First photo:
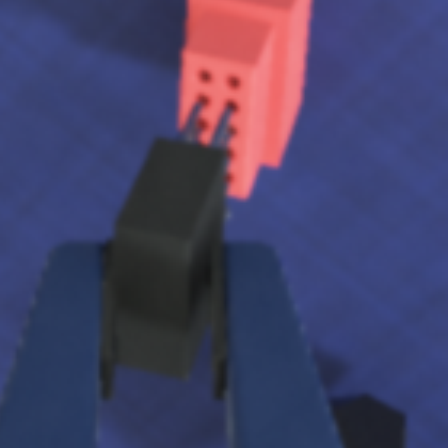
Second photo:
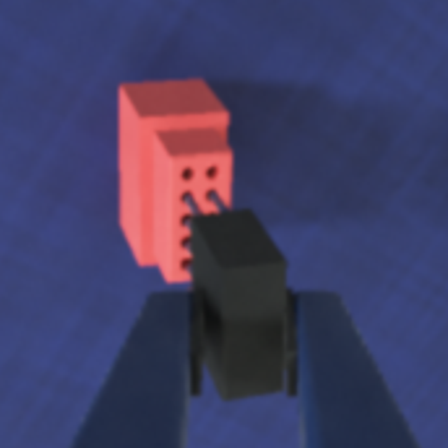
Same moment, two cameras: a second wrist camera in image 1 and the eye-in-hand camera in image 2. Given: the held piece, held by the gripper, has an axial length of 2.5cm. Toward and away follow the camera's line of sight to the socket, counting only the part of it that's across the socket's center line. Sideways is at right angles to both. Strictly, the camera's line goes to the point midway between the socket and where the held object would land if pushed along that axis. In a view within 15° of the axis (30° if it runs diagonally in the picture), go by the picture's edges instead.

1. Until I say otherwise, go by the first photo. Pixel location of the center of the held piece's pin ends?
(211, 158)
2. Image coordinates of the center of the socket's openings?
(214, 128)
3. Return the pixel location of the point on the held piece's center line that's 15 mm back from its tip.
(176, 242)
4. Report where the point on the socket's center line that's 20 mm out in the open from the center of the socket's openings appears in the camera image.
(169, 235)
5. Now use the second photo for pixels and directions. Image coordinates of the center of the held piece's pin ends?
(202, 244)
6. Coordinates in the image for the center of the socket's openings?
(200, 219)
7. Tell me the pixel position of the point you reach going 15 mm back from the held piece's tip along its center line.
(232, 295)
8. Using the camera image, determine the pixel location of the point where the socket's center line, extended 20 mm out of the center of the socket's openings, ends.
(238, 284)
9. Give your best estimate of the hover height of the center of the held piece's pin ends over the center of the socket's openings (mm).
7
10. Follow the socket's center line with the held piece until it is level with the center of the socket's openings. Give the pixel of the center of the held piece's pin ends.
(191, 224)
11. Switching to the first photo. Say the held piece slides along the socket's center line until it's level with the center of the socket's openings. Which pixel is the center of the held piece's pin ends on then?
(224, 126)
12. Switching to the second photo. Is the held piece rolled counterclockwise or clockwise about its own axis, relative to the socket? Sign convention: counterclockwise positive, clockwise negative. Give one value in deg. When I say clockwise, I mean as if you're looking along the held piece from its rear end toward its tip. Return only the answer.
2.2
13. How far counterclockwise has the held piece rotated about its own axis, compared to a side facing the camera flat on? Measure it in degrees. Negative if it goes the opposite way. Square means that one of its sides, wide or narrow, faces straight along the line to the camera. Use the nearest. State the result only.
-25.8
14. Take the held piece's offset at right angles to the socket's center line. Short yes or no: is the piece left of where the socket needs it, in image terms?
Yes
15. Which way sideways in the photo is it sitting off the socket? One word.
left
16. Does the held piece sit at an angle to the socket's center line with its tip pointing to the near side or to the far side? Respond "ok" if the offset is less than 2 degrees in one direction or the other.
ok
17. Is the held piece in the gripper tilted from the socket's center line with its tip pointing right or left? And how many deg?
0.0 degrees
